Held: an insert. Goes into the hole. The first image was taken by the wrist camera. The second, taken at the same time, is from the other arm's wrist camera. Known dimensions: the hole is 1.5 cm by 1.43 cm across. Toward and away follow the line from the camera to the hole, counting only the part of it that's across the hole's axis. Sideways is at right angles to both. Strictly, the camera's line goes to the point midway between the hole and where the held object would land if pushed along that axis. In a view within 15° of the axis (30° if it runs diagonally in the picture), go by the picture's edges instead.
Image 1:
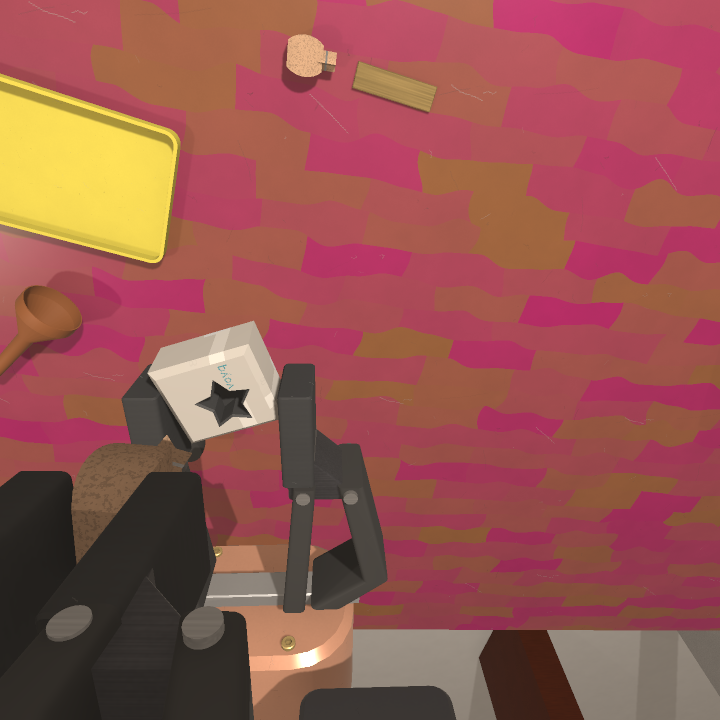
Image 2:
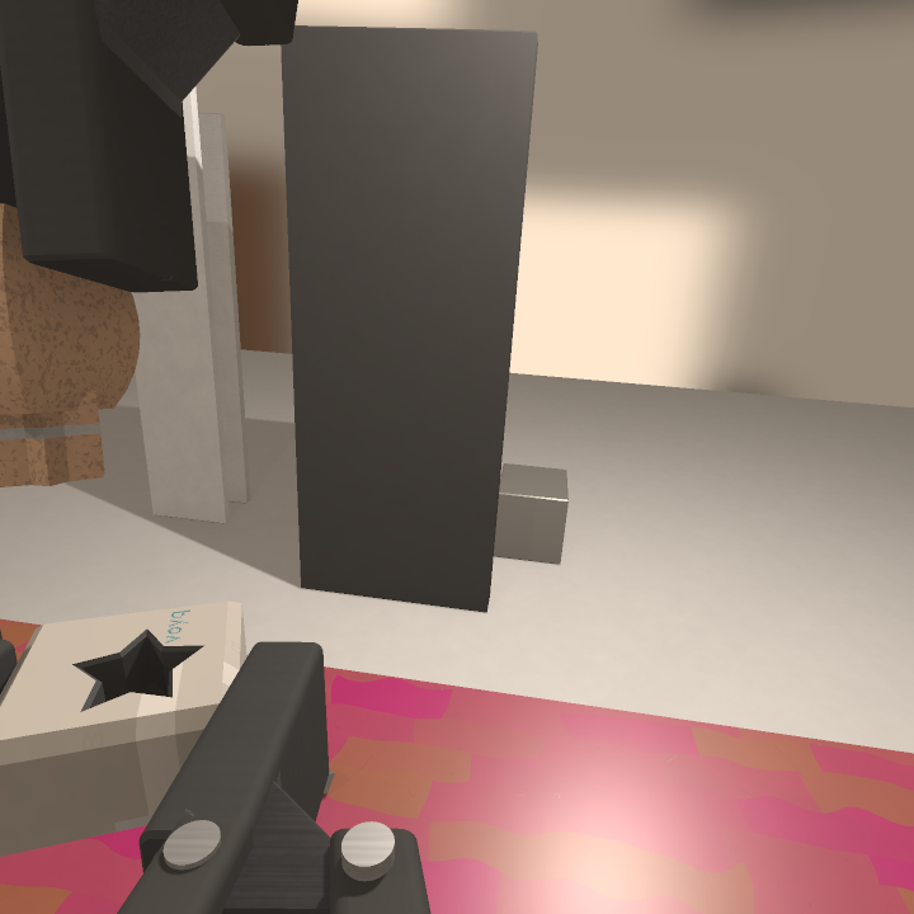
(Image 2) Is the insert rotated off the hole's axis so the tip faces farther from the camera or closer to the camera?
closer
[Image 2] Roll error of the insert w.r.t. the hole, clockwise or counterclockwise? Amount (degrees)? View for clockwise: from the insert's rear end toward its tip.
22 deg clockwise
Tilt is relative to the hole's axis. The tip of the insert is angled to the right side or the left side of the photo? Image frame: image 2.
It is angled to the left side.
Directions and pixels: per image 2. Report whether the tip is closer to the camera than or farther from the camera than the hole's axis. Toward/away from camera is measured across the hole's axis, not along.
farther
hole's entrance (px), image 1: (225, 404)
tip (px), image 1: (167, 457)
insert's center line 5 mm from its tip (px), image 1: (159, 468)
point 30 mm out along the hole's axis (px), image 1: (206, 480)
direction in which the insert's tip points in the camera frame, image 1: [0.00, -0.31, 0.95]
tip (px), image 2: (51, 480)
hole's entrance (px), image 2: (137, 667)
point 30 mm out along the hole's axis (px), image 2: (102, 465)
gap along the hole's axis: 26 mm
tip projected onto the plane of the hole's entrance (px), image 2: (85, 647)
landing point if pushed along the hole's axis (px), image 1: (191, 394)
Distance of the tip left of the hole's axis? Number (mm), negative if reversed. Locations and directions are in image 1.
10
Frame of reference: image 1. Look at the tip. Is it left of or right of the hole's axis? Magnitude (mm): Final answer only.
10 mm left
